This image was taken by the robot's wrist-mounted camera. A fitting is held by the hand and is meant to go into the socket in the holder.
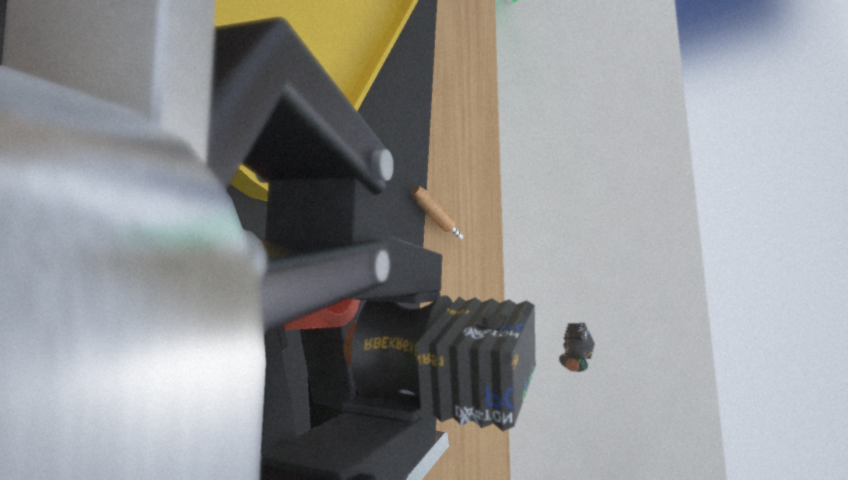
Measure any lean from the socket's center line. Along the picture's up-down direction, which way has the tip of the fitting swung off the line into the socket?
Upward

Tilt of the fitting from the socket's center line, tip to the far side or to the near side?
Near side

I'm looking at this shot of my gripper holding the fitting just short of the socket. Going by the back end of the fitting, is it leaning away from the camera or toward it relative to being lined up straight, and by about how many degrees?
Away from the camera, 13°
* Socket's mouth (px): (338, 290)
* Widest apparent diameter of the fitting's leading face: 44 px
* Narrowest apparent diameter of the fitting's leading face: 20 px
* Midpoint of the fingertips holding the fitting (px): (406, 345)
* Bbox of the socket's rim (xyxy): [321, 268, 353, 313]
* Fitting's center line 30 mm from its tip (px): (488, 356)
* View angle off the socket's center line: 47°
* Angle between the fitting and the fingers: 90°
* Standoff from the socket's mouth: 3.4 mm
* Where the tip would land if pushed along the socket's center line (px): (343, 343)
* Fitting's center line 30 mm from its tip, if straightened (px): (474, 338)
